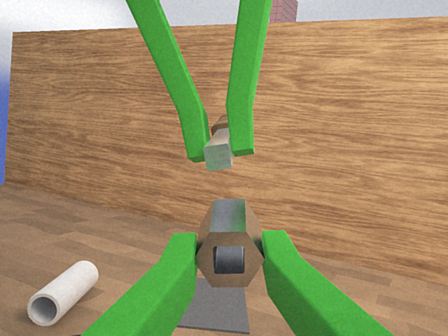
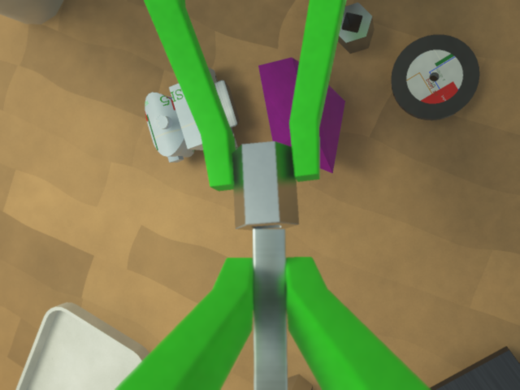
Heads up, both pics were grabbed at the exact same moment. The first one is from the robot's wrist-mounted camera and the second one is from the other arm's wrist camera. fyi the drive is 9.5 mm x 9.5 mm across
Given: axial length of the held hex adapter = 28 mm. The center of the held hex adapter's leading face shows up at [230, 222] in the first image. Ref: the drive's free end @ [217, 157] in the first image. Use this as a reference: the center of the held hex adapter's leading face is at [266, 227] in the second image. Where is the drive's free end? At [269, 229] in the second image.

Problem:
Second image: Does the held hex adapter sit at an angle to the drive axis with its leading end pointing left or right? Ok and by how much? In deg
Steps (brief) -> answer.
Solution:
Leading end at [266, 227]
20 mm back along its center line: [263, 171]
If it were straight, that would be at [266, 170]
The difference has a component of 2.4 px left
At about 2.79 px/mm, that's 2.4 / 2.79 = 0.9 mm
Its rear end leans asin(0.9 / 20) = 3° that way, so its leading end points right
Final answer: 3° right
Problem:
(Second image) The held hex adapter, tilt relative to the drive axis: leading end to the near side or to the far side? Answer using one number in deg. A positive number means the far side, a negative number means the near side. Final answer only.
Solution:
-5
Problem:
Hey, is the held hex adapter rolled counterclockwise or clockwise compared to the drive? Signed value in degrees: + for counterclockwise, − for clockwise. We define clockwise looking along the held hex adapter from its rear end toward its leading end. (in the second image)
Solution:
-8
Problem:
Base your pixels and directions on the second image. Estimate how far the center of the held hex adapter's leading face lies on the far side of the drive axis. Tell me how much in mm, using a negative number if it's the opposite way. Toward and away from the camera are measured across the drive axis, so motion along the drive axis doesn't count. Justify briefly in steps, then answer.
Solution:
The second image: leading end at [266, 227], drive at [269, 229]
The first image: leading end at [230, 222], drive at [217, 157]
Let g be the gap along the axis, d the offset away from the second image's camera, and s the offset to the right in the second image
s ≈ -0.7 mm
In the second image it looks 0.9 mm out along the axis: 1.0 g - 0.02 d = 0.9
In the first image it looks 19.8 mm out along the axis: 0.22 g + 0.78 d + 0.59 s = 19.8
Solving: g = 1.4 mm, d = 25.5 mm
Final answer: 25.5
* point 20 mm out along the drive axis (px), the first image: [210, 169]
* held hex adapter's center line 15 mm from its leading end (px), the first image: [229, 241]
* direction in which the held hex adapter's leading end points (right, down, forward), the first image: [0.03, -0.30, 0.95]
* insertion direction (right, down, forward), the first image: [0.09, -0.22, 0.97]
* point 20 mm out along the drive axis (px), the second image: [268, 163]
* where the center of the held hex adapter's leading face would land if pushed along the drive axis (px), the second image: [266, 231]
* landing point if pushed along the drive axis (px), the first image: [230, 221]
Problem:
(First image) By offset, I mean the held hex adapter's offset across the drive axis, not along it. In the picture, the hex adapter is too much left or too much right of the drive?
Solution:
Too much right
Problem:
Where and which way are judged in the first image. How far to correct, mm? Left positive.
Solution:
12.2 mm
